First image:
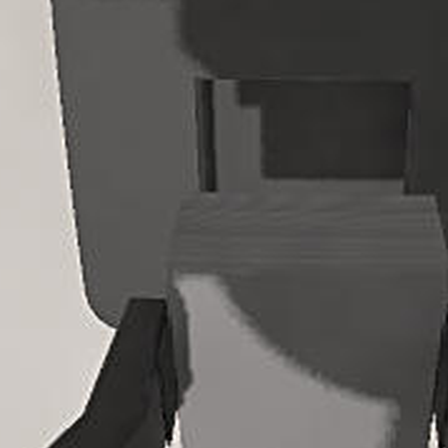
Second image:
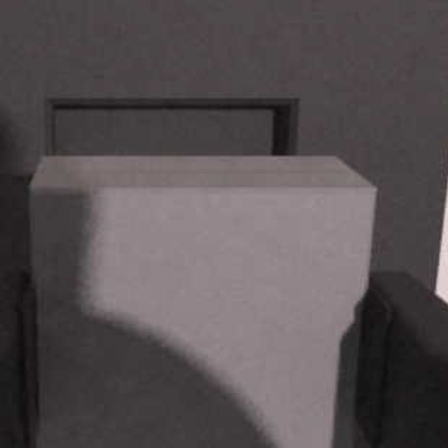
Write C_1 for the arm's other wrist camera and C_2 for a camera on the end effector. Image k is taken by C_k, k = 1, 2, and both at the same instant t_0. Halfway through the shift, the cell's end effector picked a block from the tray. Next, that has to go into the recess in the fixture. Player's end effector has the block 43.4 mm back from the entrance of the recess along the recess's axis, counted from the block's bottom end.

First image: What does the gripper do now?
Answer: It's lined up and straight, so guide it straight in.
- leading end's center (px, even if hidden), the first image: x=307, y=293
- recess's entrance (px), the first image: x=307, y=176
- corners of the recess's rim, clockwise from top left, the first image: x=200, y=81, x=416, y=84, x=403, y=261, x=208, y=259
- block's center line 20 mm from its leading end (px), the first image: x=306, y=366
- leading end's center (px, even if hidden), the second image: x=184, y=294
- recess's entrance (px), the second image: x=169, y=222
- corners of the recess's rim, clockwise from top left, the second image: x=51, y=105, x=292, y=105, x=278, y=331, x=55, y=331
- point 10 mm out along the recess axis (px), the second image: x=172, y=235
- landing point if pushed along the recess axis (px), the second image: x=167, y=224
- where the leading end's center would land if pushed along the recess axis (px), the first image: x=308, y=175
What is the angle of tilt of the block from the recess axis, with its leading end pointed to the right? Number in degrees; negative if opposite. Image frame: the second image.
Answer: 0
